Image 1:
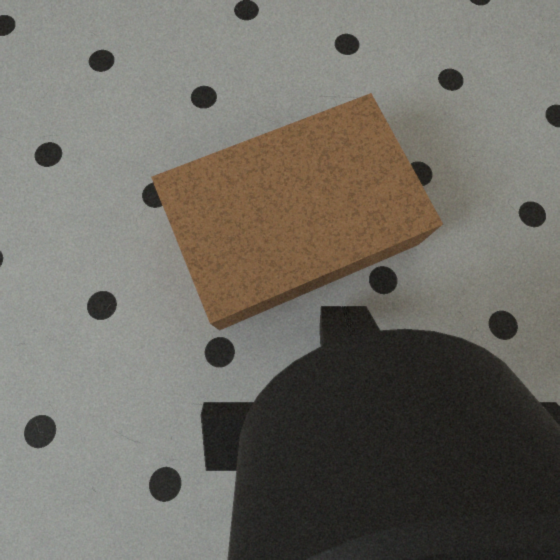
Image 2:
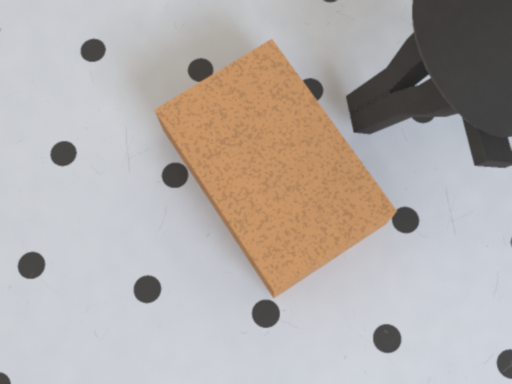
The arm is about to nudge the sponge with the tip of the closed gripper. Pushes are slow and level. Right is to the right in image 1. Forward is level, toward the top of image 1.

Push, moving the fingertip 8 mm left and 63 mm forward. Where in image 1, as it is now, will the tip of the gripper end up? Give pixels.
[321, 180]

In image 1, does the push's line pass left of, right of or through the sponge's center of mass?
Right of it

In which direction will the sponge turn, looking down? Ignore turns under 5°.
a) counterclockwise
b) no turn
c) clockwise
a
